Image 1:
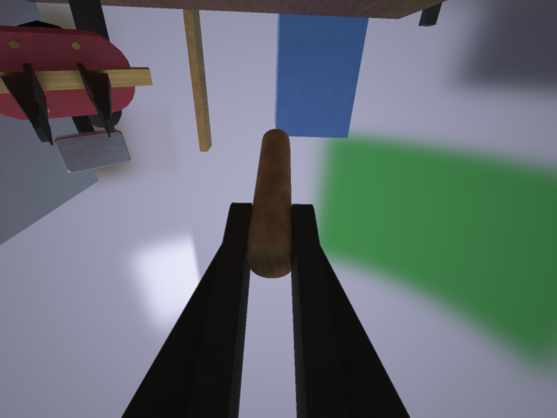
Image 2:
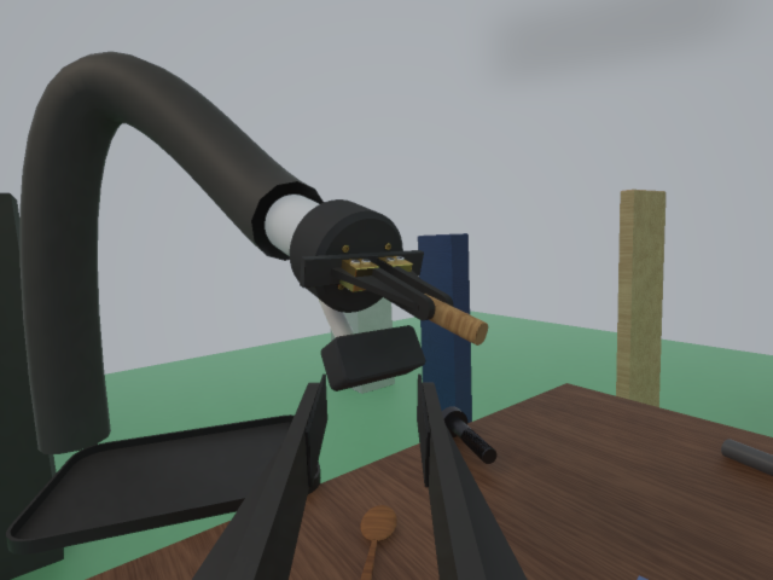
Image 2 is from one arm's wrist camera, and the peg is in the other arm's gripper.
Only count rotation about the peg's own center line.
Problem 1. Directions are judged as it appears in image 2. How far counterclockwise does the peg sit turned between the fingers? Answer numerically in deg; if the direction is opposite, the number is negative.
-8.1
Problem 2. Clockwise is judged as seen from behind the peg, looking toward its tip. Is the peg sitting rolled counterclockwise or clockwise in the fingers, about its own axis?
Counterclockwise
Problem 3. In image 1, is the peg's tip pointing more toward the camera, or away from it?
Away
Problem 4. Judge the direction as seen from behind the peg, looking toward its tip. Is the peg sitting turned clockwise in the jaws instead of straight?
No
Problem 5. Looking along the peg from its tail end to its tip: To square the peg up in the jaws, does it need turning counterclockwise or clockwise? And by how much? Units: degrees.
Clockwise, 8.1°
